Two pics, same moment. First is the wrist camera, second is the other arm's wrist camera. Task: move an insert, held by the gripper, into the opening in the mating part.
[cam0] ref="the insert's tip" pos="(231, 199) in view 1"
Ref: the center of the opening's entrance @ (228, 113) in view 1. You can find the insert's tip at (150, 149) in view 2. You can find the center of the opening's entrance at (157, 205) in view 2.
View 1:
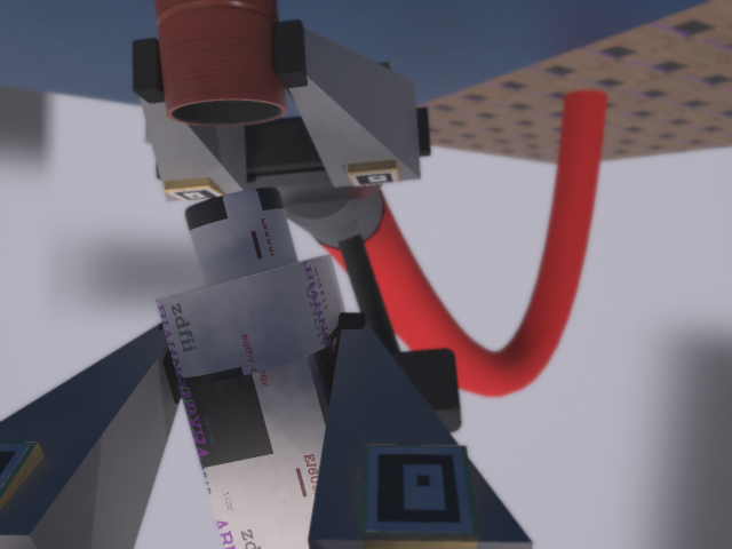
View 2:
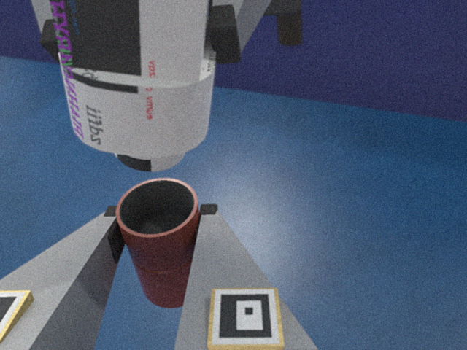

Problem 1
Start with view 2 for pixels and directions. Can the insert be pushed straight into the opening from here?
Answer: Not yet. Tilt the insert's tail end 9° to the left and 4° further from the camera, pivoting on its leading end. Shift the insert 2.3 mm to the left and 4.7 mm nearer to the camera. Then guide it straight in.
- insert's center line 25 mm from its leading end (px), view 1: (257, 294)
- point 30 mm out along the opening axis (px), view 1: (239, 228)
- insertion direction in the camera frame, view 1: [-0.08, -0.99, -0.07]
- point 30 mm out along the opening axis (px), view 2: (141, 140)
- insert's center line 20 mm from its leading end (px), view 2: (149, 98)
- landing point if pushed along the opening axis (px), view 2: (161, 195)
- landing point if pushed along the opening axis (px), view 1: (223, 109)
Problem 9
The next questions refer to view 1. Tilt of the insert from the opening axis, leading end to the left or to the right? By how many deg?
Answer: 9° left
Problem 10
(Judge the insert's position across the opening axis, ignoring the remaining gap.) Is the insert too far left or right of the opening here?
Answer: left
